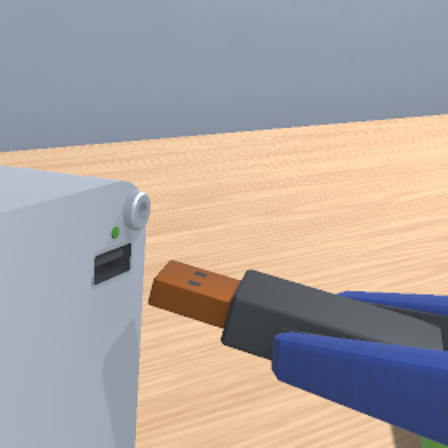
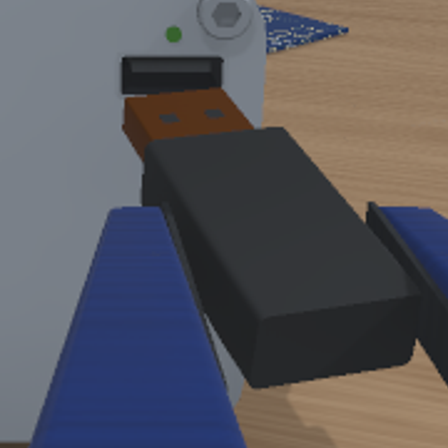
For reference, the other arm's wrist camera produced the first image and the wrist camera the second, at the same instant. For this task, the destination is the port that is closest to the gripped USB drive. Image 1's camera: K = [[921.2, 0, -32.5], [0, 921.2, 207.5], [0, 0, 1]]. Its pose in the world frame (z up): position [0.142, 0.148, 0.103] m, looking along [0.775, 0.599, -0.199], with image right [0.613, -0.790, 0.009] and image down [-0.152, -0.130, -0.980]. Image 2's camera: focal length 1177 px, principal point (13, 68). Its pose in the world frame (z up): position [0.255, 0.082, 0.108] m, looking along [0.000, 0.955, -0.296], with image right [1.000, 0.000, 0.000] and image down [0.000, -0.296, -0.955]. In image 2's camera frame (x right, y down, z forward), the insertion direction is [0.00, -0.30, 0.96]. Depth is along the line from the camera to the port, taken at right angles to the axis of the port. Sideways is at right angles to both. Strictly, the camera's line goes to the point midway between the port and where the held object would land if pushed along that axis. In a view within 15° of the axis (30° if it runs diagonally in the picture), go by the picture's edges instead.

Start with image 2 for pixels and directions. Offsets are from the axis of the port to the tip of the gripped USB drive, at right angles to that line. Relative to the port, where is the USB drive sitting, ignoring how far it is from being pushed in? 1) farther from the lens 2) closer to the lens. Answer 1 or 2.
1
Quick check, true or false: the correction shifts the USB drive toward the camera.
True
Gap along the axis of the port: 8.9 mm
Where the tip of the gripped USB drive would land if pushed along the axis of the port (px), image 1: (109, 271)
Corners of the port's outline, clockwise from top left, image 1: (94, 256), (131, 242), (130, 270), (93, 286)
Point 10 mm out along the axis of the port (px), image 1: (168, 273)
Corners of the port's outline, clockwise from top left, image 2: (121, 56), (223, 56), (221, 94), (120, 94)
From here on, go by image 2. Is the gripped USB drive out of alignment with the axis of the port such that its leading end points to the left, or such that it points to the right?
Left
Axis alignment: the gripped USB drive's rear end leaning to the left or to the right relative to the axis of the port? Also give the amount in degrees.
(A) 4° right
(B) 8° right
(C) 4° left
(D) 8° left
B
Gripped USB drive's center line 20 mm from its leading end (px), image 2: (241, 205)
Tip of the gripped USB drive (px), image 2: (172, 108)
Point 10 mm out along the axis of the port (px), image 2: (182, 101)
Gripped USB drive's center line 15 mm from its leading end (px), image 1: (253, 310)
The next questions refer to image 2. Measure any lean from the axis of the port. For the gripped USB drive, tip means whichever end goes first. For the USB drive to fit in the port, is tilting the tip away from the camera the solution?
Yes
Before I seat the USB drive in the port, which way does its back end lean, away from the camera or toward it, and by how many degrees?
Away from the camera, by 16 degrees.
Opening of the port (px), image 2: (171, 75)
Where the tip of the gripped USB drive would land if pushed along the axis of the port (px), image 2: (162, 84)
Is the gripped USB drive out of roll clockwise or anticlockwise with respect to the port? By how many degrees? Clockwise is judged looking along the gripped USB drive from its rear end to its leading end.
0°
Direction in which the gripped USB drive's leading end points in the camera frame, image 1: [-0.89, -0.27, 0.35]
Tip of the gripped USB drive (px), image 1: (159, 281)
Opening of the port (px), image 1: (112, 263)
